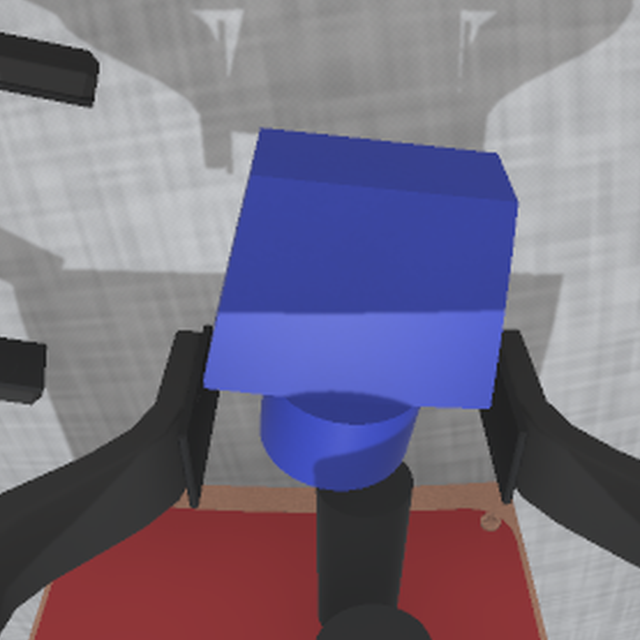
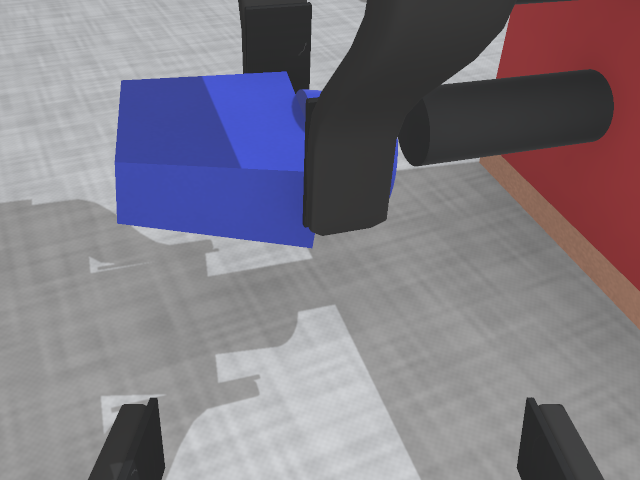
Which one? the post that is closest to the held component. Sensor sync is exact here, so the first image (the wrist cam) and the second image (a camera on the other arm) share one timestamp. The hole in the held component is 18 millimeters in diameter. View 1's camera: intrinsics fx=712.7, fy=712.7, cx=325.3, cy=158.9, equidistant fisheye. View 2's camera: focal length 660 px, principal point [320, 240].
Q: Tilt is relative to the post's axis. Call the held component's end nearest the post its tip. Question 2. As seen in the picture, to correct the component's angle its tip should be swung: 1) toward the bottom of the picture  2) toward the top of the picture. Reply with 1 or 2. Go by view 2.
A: 2

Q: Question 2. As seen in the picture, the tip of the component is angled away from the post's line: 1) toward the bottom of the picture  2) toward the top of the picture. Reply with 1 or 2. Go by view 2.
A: 1

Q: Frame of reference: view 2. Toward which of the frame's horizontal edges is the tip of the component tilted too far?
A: Toward the bottom edge

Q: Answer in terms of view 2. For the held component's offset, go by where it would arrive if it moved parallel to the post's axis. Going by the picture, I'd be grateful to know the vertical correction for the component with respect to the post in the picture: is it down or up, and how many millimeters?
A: Up, 4.6 mm

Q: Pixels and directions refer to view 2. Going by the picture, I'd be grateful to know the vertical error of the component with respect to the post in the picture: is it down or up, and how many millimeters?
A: Down, 4.6 mm

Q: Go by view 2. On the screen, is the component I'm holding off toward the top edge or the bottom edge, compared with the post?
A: bottom

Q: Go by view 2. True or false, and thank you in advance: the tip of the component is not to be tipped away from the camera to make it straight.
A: False

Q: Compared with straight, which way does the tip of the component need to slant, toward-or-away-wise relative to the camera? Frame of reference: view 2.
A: Away from the camera

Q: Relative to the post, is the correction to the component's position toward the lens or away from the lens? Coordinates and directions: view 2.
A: Away from the lens

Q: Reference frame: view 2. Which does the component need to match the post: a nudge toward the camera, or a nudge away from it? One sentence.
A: It needs a nudge away from the camera.
